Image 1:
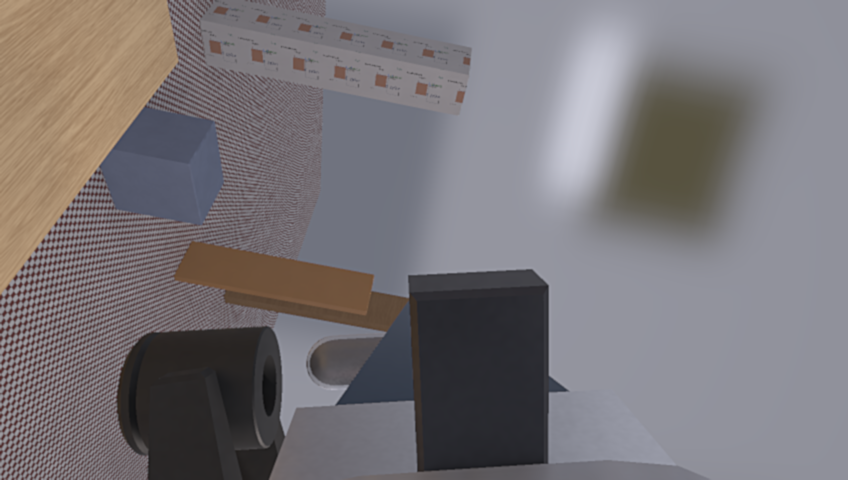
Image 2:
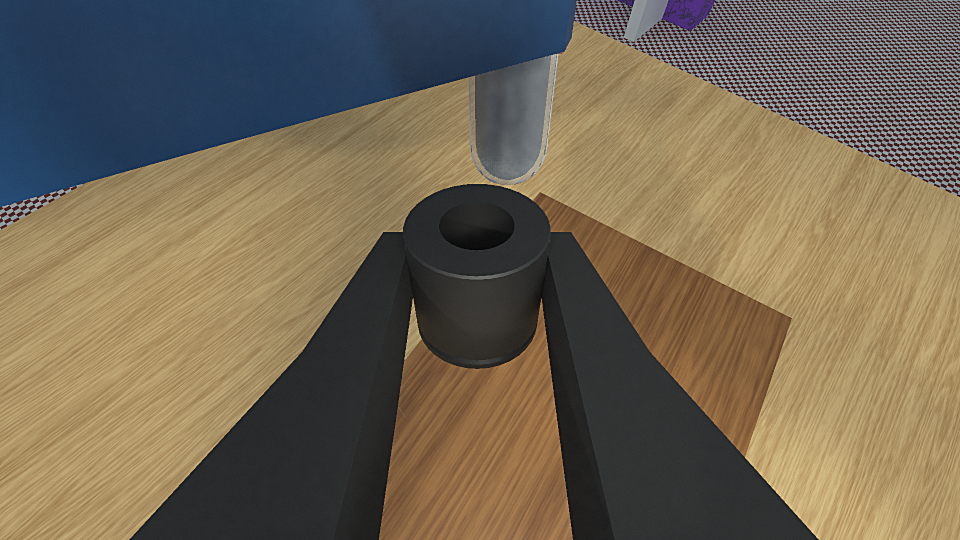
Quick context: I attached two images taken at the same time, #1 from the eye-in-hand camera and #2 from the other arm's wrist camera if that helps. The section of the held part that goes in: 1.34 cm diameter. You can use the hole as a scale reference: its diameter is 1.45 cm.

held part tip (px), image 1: (307,363)
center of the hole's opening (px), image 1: (269,385)
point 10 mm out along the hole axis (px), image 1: (311,382)
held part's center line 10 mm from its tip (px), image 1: (346,361)
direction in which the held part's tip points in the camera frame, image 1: [-1.00, 0.05, -0.04]
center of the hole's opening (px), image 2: (476,224)
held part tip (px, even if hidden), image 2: (506,178)
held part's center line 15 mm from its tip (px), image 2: (510,98)
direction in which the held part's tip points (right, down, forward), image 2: [0.00, 0.70, 0.71]
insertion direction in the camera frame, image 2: [0.00, 0.70, 0.71]
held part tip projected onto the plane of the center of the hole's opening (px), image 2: (504,213)
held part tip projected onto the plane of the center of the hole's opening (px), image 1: (274,365)
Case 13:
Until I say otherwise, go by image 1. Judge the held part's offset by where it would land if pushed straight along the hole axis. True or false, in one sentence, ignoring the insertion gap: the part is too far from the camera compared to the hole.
True, it is too far from the camera.
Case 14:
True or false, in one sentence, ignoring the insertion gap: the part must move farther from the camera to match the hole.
False, it must not move farther from the camera.
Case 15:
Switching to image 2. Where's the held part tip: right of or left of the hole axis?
right
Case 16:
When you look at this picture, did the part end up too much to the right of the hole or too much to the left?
right
